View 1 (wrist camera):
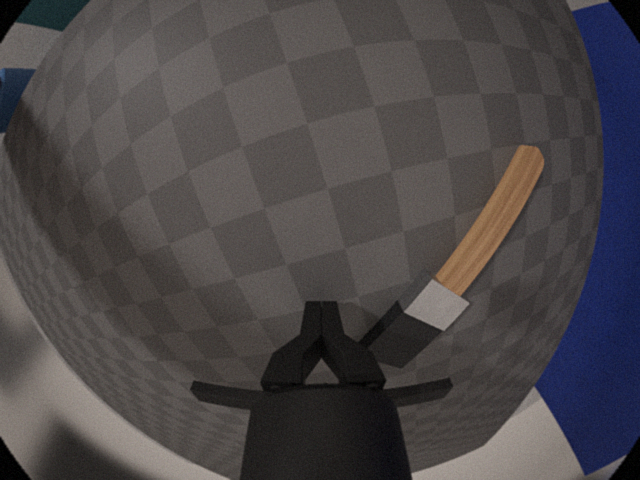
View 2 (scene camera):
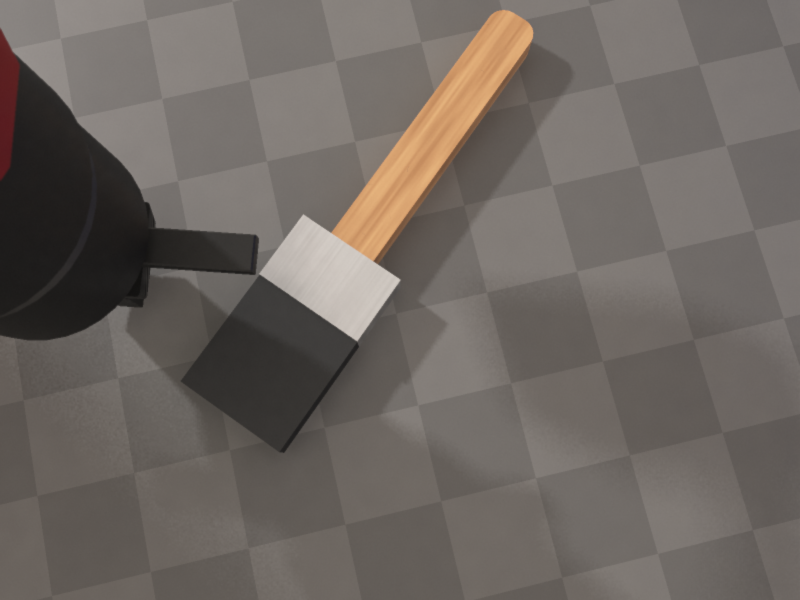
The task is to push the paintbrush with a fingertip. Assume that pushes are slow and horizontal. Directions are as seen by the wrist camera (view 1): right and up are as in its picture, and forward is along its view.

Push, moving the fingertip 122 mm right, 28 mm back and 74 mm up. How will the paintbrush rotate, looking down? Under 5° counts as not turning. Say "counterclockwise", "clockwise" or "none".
clockwise

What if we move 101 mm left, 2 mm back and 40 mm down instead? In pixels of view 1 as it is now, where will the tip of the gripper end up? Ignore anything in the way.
(178, 357)

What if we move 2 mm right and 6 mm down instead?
(324, 325)

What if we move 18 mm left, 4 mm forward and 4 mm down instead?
(291, 318)

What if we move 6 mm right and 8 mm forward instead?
(330, 310)

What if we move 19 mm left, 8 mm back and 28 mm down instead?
(288, 362)
